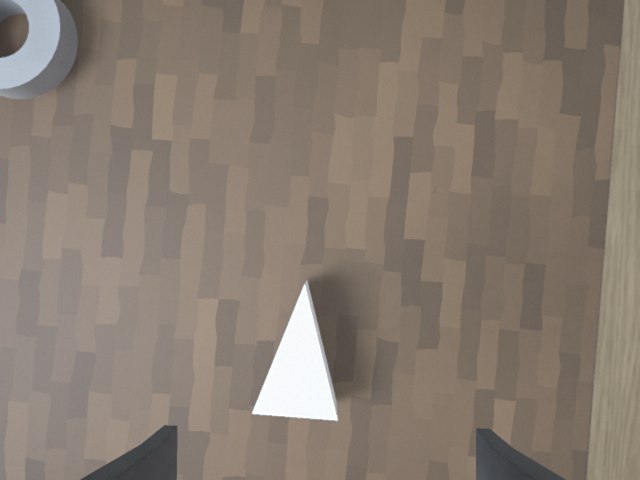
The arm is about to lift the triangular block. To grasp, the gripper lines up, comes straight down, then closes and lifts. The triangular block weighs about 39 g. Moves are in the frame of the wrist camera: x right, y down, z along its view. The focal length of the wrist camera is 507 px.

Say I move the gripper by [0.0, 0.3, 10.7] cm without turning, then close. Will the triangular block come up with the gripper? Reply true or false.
true

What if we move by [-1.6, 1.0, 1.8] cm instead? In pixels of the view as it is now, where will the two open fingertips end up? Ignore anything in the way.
[145, 458] and [414, 461]

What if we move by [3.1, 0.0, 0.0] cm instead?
[275, 452] and [574, 455]
